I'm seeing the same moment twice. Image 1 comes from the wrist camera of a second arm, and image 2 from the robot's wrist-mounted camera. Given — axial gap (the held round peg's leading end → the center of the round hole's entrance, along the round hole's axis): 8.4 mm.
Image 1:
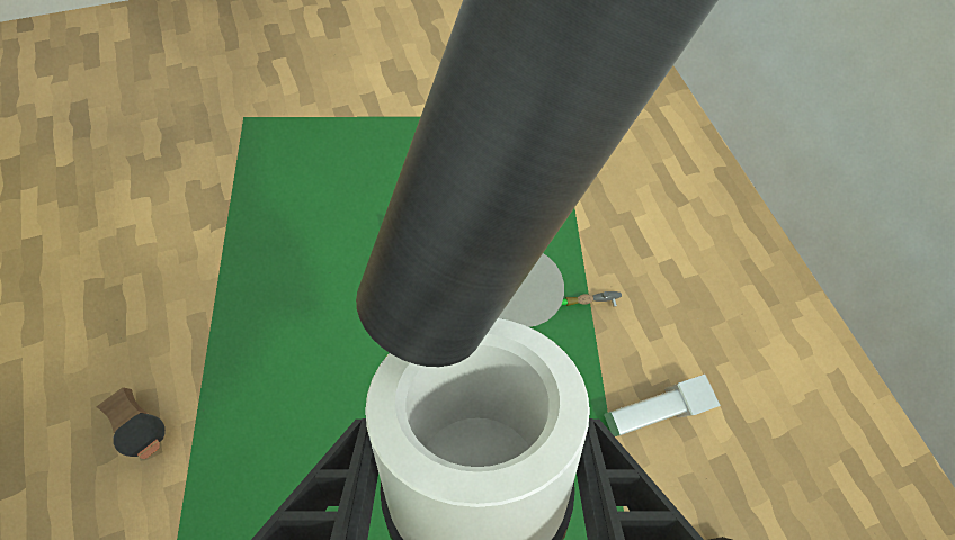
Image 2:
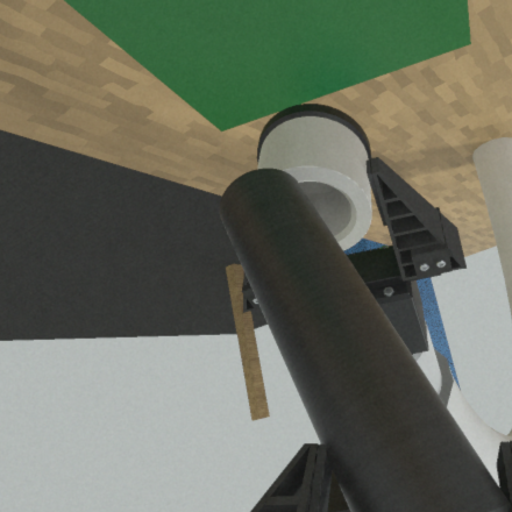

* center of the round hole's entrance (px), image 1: (477, 393)
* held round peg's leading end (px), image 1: (422, 309)
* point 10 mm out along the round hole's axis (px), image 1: (477, 362)
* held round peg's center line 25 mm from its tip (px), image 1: (464, 229)
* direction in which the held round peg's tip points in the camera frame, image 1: [-0.40, 0.68, 0.62]
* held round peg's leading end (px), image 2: (263, 205)
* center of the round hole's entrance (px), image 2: (312, 215)
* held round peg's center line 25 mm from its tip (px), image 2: (286, 248)
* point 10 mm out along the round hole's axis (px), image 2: (311, 233)
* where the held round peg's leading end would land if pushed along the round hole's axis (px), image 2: (265, 190)
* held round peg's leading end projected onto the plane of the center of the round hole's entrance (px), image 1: (425, 335)
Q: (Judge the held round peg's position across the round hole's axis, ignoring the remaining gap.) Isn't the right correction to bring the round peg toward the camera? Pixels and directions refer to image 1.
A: Yes
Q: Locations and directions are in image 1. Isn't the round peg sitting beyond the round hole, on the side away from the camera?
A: Yes
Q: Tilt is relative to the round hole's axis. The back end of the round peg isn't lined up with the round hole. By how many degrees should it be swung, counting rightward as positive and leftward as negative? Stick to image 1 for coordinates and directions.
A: -22.9°
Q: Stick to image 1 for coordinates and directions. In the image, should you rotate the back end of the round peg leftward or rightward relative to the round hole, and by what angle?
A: Leftward, 22.9°
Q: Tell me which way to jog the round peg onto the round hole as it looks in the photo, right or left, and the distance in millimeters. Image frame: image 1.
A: Right, 11 millimeters
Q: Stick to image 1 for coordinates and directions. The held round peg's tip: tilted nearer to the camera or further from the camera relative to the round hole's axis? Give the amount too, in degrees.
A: 6.0 deg further
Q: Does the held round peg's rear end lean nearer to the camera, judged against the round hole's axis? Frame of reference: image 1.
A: yes
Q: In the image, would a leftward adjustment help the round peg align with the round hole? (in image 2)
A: No
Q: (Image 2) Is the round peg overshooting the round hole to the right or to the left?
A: left
